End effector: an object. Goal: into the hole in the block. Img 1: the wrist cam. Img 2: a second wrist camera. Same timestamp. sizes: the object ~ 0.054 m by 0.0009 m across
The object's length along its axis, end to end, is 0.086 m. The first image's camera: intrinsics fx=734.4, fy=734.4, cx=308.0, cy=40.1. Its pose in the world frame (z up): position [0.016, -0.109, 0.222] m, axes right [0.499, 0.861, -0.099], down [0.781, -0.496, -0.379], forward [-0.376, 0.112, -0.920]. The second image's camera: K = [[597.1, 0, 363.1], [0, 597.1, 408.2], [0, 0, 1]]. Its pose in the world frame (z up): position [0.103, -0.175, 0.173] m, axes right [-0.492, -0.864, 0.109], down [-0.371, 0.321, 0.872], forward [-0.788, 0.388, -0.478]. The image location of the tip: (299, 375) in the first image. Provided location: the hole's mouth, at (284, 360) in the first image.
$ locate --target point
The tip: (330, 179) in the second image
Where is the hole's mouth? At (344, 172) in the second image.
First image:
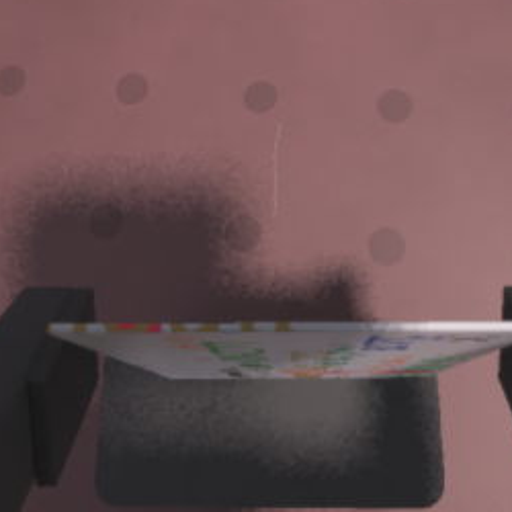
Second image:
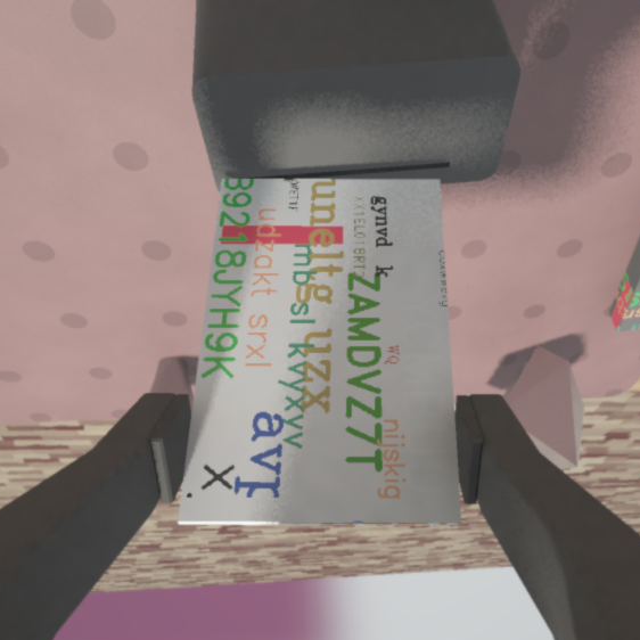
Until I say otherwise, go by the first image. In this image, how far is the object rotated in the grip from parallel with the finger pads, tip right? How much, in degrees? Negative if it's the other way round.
0

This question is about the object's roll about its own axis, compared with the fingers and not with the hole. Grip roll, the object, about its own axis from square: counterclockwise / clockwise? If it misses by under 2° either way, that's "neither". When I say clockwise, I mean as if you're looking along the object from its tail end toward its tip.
neither

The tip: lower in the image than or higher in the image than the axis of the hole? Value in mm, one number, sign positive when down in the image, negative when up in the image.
2.7

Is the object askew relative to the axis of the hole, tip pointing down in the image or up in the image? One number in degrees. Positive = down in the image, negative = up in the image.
5

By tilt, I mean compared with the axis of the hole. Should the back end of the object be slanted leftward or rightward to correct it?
It should be slanted leftward.

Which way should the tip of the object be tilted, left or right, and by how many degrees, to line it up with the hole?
Right, 6 degrees
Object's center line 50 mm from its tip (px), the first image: (299, 355)
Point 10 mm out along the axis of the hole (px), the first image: (278, 362)
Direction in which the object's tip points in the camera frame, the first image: [-0.01, 0.46, 0.89]
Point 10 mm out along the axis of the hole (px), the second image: (348, 200)
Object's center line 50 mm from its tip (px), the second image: (325, 357)
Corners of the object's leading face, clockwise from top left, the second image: (227, 178), (434, 178), (433, 181), (228, 180)
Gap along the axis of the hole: 5.4 mm
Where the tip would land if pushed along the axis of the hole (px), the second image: (329, 165)
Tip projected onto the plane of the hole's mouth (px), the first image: (301, 374)

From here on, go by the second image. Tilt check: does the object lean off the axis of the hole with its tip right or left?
Right

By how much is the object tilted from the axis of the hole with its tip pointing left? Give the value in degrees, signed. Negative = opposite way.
-7
